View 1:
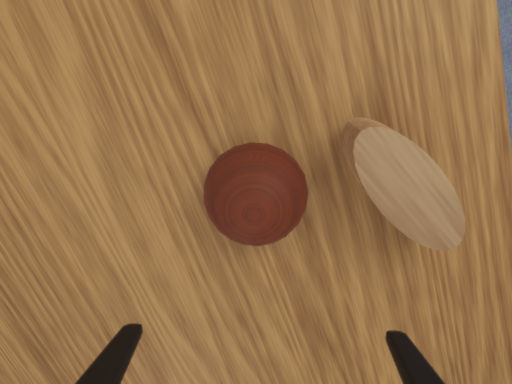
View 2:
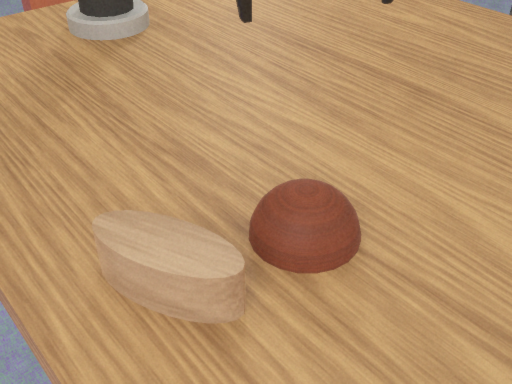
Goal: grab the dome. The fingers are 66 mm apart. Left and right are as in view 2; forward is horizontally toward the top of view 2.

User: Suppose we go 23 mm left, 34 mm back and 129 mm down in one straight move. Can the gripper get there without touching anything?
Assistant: No.
